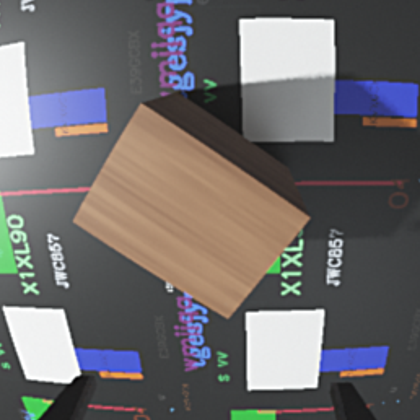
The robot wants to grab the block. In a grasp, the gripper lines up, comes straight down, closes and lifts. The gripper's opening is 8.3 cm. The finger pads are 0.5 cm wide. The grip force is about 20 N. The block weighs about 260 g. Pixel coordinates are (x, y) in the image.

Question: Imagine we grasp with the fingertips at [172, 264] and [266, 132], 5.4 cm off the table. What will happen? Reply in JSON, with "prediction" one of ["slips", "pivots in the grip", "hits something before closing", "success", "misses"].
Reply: {"prediction": "success"}
